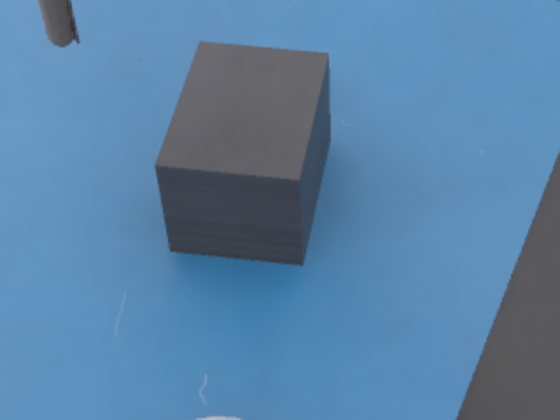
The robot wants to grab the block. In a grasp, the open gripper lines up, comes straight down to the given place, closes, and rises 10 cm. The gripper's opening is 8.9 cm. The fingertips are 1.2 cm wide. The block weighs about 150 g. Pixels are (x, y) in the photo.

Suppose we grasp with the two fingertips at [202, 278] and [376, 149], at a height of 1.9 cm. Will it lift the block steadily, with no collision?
No
